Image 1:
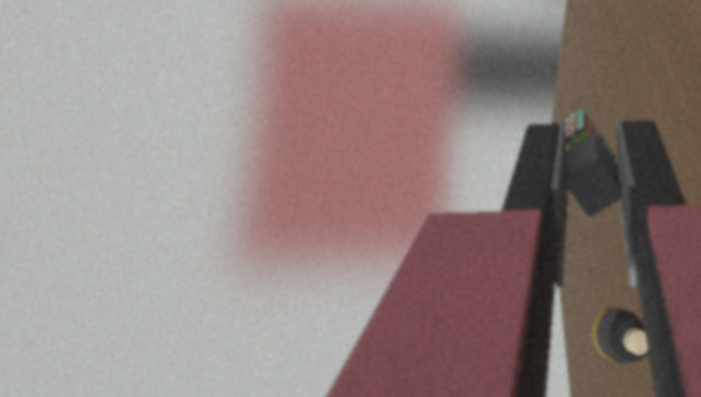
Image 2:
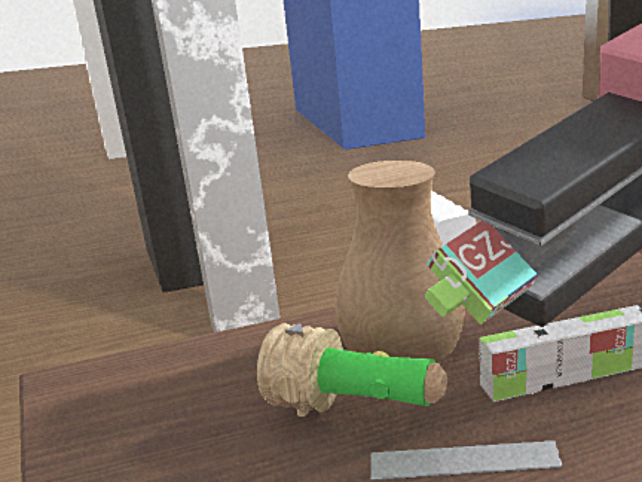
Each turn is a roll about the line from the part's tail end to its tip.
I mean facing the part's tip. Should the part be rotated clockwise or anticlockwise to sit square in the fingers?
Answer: Anticlockwise
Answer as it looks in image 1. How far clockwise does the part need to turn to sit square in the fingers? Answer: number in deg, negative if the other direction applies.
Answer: 32
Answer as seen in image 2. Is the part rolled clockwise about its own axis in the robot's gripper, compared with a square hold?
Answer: Yes
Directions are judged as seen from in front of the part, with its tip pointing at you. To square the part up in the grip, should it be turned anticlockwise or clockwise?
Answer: Anticlockwise
